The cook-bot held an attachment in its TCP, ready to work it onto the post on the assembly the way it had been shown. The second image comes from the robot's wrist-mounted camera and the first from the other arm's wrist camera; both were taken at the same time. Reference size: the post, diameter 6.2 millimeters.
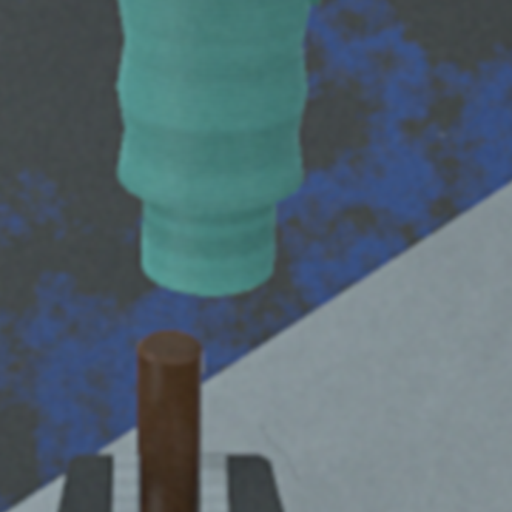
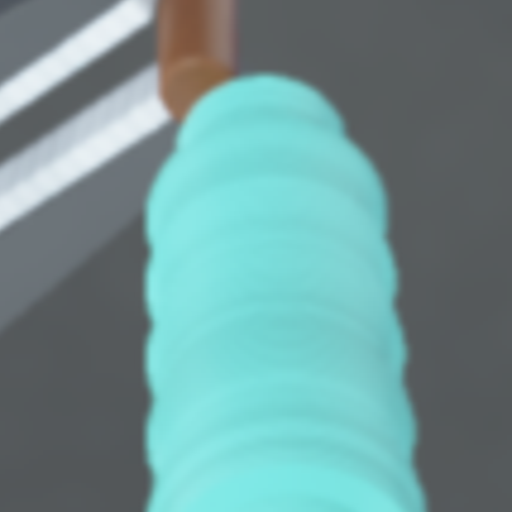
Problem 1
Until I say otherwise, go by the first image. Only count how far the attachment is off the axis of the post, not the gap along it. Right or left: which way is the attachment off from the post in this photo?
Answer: It's off to the right.

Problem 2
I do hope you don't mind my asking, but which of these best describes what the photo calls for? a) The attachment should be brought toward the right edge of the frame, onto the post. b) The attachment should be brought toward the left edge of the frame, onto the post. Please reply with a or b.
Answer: b

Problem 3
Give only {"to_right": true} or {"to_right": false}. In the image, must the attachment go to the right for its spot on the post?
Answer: {"to_right": false}

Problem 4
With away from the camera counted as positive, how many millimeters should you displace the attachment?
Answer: -3.2 mm
